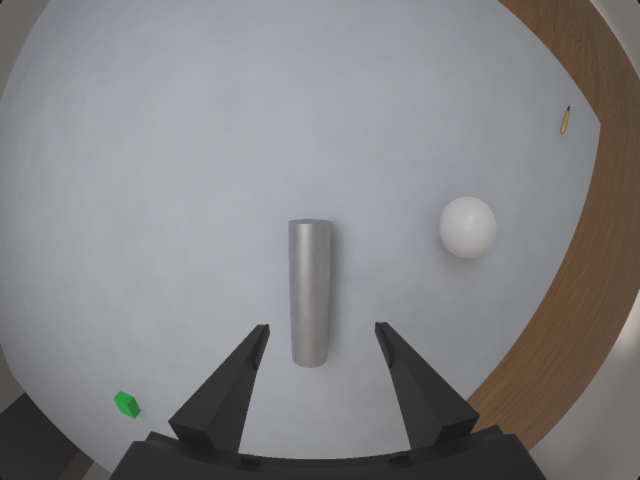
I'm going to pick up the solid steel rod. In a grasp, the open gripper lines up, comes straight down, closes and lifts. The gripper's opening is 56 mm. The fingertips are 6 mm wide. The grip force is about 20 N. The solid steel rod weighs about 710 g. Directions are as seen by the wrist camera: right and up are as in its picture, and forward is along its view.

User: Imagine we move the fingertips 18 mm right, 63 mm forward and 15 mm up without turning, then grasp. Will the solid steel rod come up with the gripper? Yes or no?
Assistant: No

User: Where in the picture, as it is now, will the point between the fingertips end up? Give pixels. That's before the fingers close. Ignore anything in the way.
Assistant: [344, 281]

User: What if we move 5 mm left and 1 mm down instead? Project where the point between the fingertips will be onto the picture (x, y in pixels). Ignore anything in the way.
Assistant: [313, 329]

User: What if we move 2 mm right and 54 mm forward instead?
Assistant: [324, 303]
